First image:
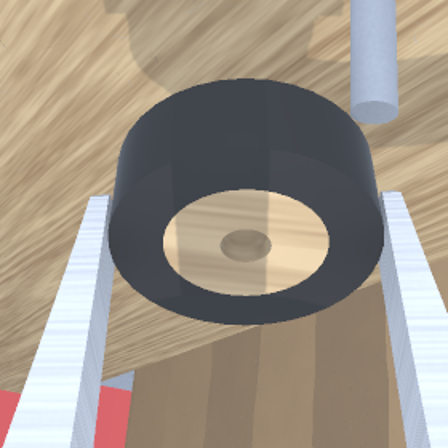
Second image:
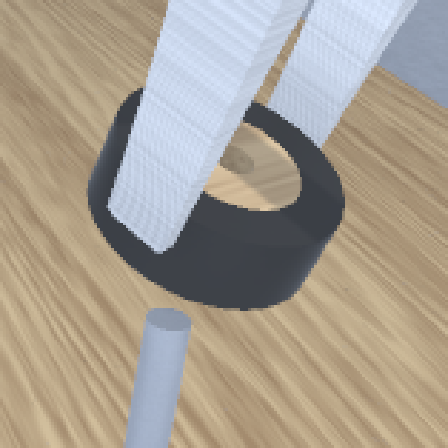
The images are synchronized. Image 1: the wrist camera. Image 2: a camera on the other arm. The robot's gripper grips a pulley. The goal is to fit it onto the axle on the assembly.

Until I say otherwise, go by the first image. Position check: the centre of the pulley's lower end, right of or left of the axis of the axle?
Left

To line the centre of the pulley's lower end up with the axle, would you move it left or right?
Right

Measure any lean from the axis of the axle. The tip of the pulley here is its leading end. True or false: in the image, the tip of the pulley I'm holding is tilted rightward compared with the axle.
False

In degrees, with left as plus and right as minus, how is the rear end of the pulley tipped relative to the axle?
-5°

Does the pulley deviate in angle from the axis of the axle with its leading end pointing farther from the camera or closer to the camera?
Farther

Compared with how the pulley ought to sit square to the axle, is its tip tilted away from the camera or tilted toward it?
Away from the camera

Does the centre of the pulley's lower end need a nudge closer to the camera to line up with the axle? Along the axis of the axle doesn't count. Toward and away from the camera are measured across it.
Yes

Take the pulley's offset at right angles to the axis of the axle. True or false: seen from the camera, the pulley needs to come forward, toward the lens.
True
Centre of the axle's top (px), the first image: (374, 112)
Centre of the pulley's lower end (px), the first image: (244, 172)
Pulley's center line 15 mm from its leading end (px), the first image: (245, 236)
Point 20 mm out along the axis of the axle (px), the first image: (375, 220)
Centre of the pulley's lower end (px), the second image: (199, 224)
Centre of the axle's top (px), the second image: (168, 319)
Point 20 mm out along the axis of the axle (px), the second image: (186, 217)
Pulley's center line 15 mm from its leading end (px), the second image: (229, 166)
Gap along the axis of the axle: 8 mm
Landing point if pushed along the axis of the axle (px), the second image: (192, 263)
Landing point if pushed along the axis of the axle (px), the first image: (247, 132)

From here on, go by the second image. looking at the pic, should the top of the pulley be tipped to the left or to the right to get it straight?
left
